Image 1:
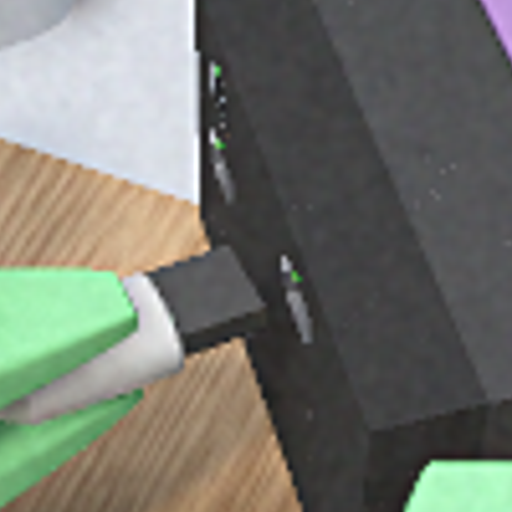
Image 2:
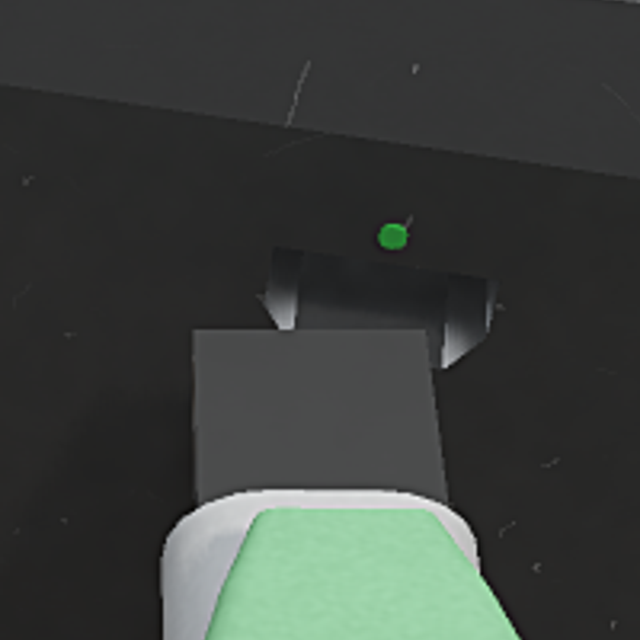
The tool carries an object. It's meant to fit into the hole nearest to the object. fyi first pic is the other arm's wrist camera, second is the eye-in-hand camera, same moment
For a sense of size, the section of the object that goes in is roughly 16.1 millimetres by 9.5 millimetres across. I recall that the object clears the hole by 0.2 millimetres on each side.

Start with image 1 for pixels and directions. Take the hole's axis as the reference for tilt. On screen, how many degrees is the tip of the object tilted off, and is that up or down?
6°, up
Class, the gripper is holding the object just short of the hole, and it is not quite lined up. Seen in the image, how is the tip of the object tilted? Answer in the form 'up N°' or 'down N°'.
up 6°
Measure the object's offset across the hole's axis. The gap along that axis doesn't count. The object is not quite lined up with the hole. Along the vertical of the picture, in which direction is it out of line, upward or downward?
Upward
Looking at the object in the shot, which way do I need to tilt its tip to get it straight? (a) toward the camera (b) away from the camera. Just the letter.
a
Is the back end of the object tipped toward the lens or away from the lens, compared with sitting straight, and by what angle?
Toward the lens, 5°
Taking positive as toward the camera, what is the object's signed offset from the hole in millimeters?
-3 mm
